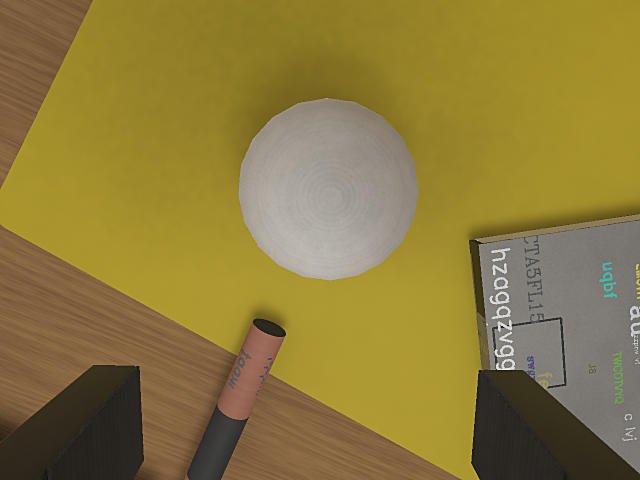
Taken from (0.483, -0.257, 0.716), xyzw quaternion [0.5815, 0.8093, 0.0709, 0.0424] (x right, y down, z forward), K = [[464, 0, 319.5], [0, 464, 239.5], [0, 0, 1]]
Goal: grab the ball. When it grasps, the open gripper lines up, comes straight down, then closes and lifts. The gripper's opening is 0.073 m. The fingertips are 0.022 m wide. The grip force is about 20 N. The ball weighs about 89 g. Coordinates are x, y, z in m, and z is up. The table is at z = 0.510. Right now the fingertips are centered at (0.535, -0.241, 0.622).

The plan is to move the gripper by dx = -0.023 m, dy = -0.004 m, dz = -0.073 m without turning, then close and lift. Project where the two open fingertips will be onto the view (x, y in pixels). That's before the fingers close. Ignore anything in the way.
(221, 249) and (420, 252)

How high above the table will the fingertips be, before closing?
0.039 m

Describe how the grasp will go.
It's held firmly, and lifts cleanly.
